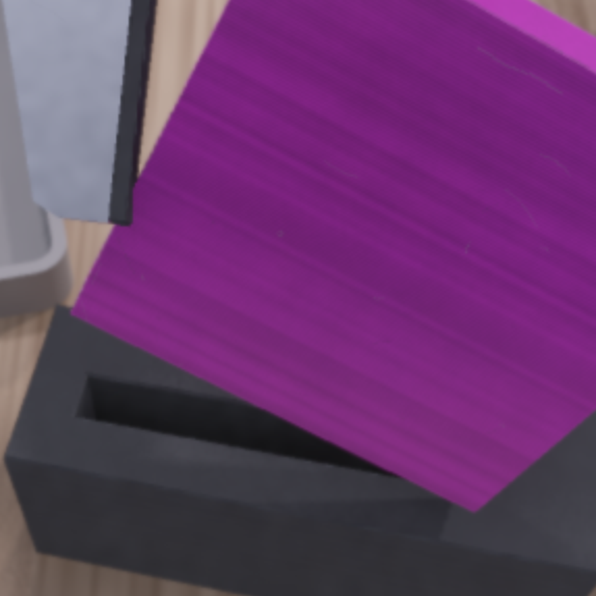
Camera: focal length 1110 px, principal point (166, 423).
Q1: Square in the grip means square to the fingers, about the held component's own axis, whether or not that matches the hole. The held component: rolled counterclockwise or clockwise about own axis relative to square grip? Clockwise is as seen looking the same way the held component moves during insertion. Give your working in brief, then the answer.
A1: Across its leading end, its midline runs from (77, 297) to (475, 494)
Square in the fingers, that would run from (73, 306) to (475, 483)
So it's rolled about 3° clockwise
Answer: Clockwise
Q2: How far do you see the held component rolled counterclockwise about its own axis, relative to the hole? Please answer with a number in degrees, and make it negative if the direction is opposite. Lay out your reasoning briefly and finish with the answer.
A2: Across its leading end, its midline runs from (77, 297) to (475, 494)
Matched to the hole, that would run from (74, 305) to (475, 485)
So it's rolled about 3° clockwise
Answer: -3
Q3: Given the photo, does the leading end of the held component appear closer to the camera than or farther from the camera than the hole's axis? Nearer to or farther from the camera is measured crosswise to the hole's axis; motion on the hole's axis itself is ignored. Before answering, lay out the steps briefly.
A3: Leading end at (281, 398), hole at (281, 431)
Gap along the axis ≈ 13.1 mm
Pushed straight in, it lands at (276, 449)
Its miss has a component of 18.2 px closer to the camera
Scale that way ≈ 6.56 px/mm
Offset = 18.2 / 6.56 = 2.8 mm
Answer: Closer
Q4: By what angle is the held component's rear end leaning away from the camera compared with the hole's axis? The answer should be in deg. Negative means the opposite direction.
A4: +11
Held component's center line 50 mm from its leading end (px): (540, 75)
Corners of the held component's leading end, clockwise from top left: (84, 280), (476, 475), (473, 513), (69, 314)
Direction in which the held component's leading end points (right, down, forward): [-0.39, 0.56, 0.73]
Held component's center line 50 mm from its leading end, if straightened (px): (312, 88)
